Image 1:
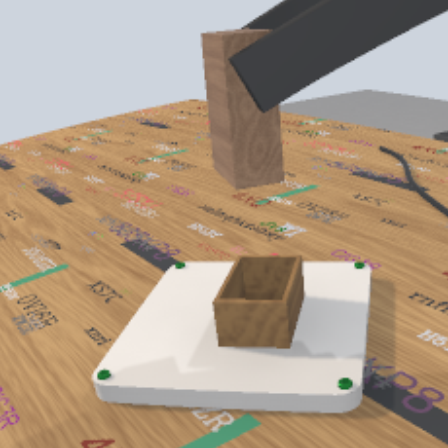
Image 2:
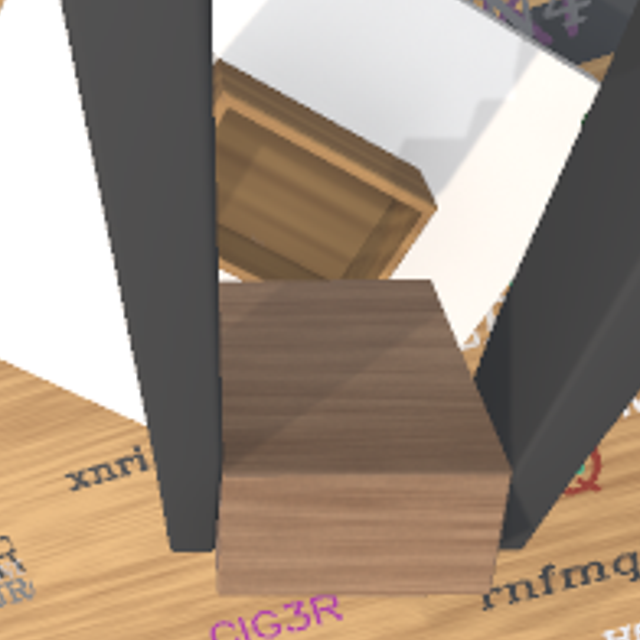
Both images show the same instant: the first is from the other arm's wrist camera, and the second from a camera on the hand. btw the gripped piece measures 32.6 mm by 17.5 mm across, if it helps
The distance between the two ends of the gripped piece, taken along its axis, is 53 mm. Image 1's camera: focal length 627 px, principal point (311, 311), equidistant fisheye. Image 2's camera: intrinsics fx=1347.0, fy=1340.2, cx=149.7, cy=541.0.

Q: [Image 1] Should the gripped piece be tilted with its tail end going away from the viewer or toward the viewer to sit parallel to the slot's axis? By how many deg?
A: 0.0°
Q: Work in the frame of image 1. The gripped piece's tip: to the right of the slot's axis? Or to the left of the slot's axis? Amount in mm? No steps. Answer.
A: left, 1 mm
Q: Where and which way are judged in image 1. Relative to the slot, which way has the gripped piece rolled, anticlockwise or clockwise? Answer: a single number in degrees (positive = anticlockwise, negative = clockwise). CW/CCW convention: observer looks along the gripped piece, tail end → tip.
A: 28.4
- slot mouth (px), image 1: (260, 276)
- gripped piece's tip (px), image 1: (247, 175)
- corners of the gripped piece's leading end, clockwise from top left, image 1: (213, 169), (257, 162), (284, 182), (235, 190)
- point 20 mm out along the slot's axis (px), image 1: (255, 228)
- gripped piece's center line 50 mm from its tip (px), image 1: (236, 38)
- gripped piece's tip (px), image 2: (313, 334)
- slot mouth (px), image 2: (290, 220)
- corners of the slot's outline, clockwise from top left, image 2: (227, 106), (423, 213), (347, 323), (159, 227)
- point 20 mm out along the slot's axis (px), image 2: (302, 267)
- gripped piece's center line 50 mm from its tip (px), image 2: (358, 525)
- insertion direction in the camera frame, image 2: [0.00, -0.58, 0.82]
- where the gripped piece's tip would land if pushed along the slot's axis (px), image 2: (288, 227)
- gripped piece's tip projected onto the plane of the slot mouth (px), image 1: (256, 277)
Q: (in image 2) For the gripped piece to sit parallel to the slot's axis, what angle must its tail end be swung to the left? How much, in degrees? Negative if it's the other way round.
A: 0.0
